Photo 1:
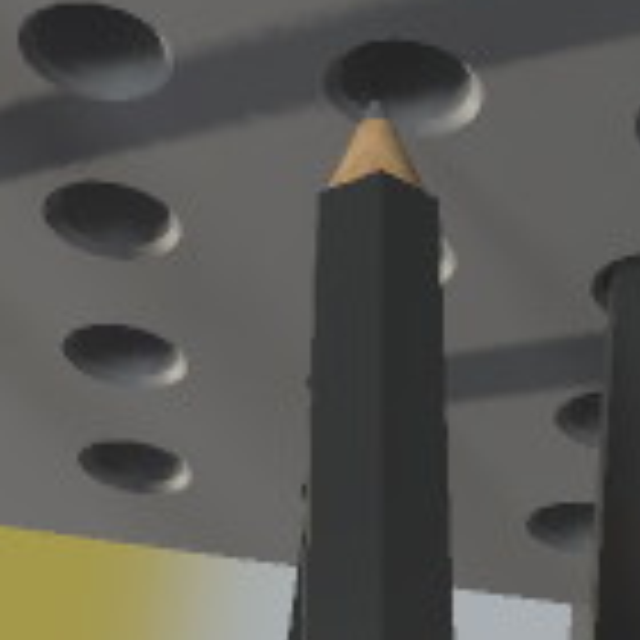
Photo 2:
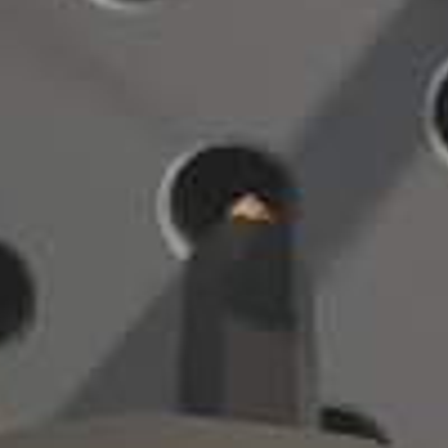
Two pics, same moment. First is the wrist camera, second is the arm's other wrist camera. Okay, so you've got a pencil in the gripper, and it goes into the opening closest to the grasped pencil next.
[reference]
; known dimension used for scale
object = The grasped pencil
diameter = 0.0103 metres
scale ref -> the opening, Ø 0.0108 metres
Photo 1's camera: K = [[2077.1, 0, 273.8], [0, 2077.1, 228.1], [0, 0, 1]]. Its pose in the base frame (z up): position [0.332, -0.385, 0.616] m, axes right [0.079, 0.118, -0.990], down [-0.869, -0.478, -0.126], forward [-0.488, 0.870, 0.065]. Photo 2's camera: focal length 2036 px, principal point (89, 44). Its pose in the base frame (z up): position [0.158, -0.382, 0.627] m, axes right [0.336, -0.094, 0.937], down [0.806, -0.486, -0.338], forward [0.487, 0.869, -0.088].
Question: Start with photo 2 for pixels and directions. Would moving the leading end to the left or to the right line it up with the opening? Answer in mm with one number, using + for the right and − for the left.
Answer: -1.8

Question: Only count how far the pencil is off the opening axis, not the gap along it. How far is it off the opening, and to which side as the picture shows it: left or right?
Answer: 1.8 mm to the right

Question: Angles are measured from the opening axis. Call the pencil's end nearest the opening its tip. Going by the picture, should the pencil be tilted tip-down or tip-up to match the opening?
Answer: tip-down

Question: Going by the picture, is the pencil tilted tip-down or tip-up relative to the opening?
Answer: tip-up
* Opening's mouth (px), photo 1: (403, 89)
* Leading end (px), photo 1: (376, 105)
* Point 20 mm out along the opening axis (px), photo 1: (374, 302)
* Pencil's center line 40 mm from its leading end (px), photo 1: (376, 488)
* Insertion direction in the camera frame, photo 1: [0.14, -0.83, 0.54]
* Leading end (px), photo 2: (248, 200)
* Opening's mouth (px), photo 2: (228, 206)
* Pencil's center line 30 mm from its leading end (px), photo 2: (248, 361)
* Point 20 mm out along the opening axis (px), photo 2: (227, 239)
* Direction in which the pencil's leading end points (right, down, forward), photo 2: [0.07, -0.33, 0.94]
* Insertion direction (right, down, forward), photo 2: [0.07, -0.05, 1.00]
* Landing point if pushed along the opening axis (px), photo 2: (248, 197)
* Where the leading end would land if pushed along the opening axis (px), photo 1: (379, 88)

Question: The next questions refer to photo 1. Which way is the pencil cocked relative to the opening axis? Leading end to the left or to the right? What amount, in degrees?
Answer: Left, 5 degrees

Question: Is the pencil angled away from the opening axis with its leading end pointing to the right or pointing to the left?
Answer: Left
